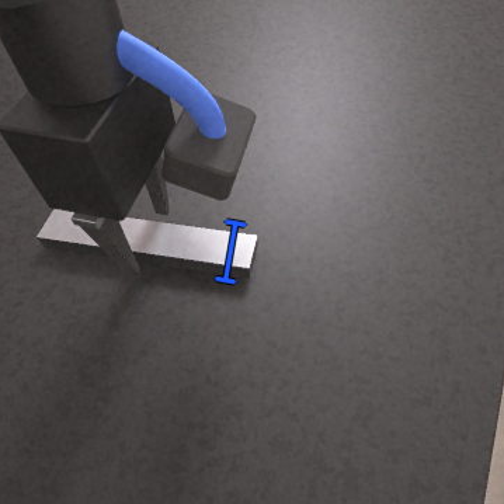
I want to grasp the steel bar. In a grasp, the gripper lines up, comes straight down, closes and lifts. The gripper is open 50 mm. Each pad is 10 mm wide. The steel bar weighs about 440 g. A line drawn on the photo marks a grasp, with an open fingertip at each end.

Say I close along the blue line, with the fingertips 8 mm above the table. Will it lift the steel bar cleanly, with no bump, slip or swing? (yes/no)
no
